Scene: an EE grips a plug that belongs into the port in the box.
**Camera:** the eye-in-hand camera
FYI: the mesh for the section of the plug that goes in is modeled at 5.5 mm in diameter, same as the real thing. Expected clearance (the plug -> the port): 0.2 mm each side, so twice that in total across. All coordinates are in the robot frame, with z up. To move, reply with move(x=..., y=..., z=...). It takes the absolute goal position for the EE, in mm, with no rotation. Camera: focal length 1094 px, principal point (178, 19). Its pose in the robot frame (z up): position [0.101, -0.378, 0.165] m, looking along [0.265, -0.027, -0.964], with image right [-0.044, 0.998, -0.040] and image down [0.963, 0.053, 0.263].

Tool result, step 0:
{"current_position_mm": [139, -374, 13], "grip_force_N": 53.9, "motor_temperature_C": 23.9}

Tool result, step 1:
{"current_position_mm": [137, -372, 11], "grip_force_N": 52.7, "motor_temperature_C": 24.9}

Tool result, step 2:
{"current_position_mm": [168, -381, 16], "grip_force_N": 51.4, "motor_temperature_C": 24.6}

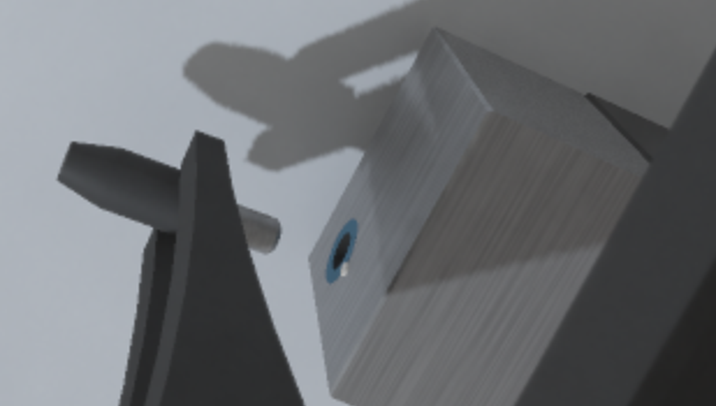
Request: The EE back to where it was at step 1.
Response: move(x=137, y=-372, z=11)
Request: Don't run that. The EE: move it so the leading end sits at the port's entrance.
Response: move(x=171, y=-371, z=13)
